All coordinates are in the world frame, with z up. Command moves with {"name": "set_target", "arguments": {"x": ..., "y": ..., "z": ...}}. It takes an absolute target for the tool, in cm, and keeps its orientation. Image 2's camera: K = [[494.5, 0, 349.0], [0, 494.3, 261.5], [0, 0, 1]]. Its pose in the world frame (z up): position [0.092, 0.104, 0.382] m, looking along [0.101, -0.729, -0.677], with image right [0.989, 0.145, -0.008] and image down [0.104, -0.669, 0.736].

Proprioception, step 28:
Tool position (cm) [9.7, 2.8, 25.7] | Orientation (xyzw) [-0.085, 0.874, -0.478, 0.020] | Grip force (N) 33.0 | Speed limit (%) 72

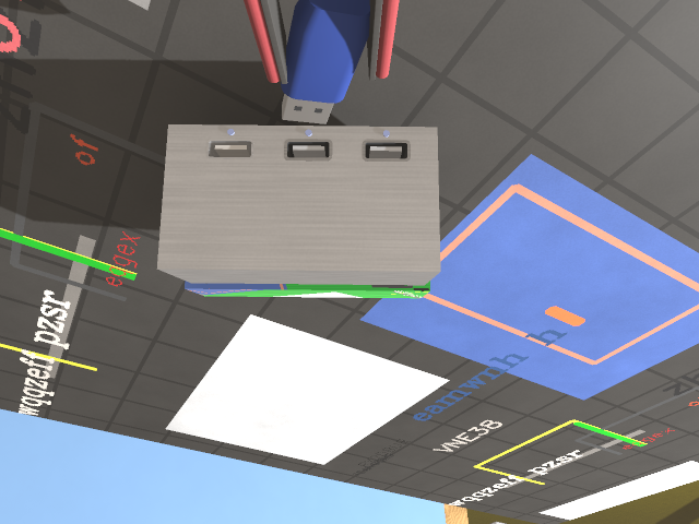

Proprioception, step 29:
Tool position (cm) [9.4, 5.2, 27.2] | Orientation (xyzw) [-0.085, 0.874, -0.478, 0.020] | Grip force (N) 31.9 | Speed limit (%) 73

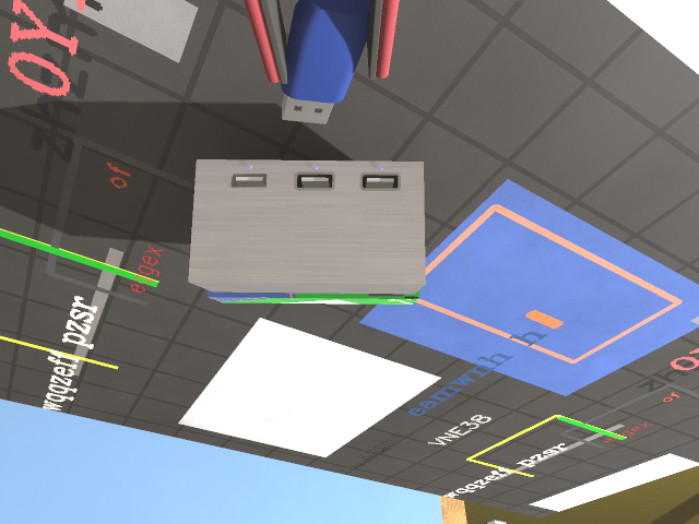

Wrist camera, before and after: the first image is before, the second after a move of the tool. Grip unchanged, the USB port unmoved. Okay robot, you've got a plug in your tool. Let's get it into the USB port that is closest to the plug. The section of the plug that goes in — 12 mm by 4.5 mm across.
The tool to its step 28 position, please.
{"name": "set_target", "arguments": {"x": 9.7, "y": 2.8, "z": 25.7}}
